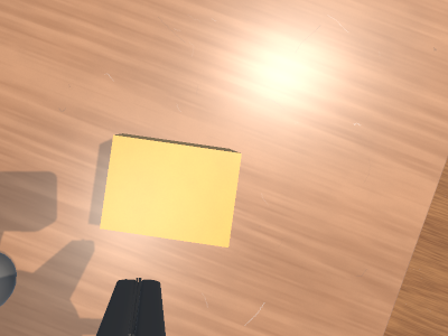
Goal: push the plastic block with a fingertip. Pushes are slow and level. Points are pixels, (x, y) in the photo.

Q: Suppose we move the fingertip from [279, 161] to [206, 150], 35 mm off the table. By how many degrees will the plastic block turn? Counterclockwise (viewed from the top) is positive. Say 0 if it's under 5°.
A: 19

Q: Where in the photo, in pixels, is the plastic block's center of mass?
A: [170, 185]
